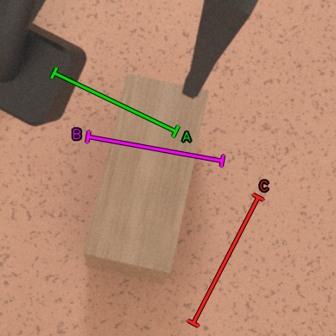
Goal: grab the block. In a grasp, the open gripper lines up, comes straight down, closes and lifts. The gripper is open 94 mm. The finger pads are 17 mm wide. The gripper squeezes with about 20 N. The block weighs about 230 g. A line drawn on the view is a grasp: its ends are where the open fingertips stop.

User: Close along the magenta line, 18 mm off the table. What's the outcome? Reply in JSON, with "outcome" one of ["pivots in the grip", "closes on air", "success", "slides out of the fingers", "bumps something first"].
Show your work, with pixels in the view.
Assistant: Open fingertips: (88, 136) and (222, 160)
Way in: clear.
The fingers overlap it by 42 mm from their tips.
Width at the pads: 53 mm
Once gripped, the pads press on it head-on.
Weight: about 230 g
Center of mass: (145, 182), 28 mm horizontally from the middle of where it's gripped
The pads can hold that.
Answer: {"outcome": "success"}
